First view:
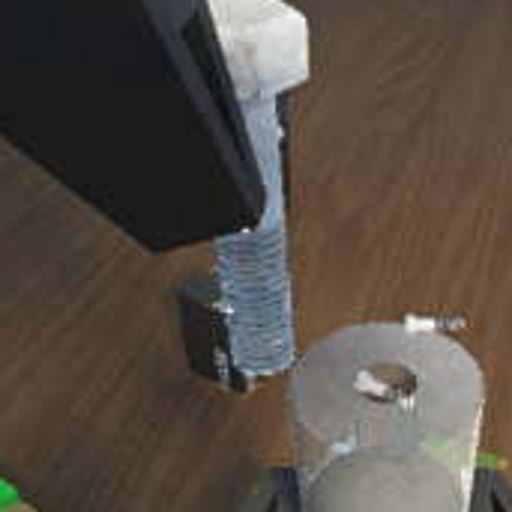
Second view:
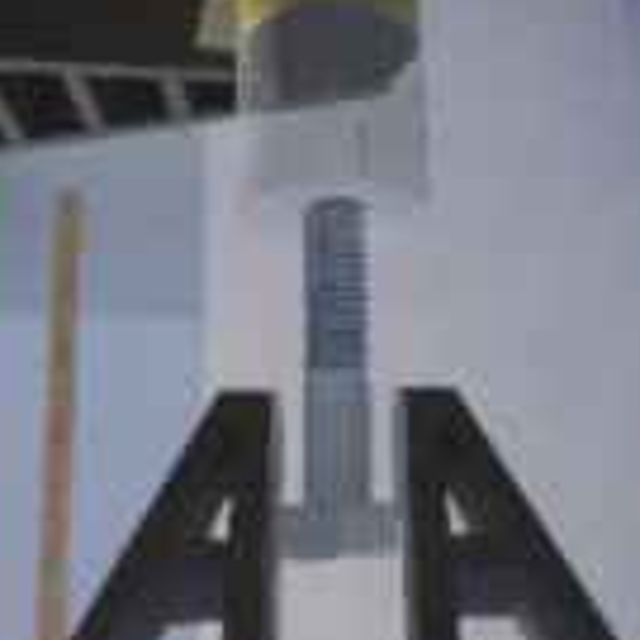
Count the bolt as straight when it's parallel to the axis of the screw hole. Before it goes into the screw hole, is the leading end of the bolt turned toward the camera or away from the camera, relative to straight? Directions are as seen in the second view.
toward
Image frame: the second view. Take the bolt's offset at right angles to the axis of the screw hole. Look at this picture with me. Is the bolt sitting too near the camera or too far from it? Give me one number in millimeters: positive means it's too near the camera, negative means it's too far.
+12 mm
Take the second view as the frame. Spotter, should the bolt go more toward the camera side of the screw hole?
No
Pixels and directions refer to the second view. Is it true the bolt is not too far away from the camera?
Yes
